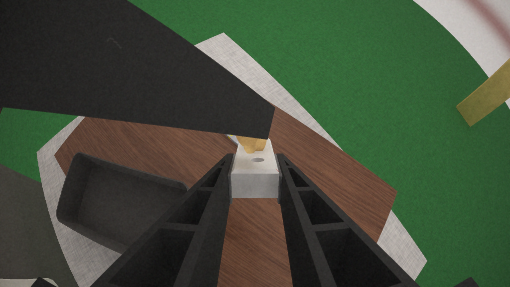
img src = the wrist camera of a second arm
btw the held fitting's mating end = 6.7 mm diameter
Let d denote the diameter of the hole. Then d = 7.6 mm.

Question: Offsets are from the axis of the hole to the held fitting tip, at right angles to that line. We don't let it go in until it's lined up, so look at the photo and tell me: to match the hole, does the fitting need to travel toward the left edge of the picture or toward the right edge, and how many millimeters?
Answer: Toward the right edge, 3.9 mm
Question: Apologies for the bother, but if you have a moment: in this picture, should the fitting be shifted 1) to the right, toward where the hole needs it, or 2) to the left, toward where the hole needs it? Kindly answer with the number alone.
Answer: 1
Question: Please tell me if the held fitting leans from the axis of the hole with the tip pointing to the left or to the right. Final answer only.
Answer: right
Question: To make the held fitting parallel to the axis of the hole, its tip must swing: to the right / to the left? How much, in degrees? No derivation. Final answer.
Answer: left, 9°
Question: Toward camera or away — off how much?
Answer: 3.3 mm toward the camera.
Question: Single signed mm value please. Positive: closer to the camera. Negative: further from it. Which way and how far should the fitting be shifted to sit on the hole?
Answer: -3.3
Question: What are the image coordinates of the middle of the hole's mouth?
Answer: [257, 159]
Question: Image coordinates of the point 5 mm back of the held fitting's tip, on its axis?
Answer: [249, 143]
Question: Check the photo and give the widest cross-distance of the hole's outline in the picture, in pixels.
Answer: 13 px
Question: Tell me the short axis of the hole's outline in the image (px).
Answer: 5 px
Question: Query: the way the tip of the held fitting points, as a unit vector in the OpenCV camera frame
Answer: [0.15, 0.95, 0.28]
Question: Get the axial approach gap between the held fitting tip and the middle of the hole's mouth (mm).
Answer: 5.5 mm
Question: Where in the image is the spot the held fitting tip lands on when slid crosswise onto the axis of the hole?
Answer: [257, 150]
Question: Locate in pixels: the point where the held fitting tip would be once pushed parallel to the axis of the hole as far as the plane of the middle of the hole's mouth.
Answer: [250, 161]
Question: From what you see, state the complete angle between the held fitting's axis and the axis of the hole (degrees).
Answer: 9°
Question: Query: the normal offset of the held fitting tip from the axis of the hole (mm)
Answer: 5.1 mm
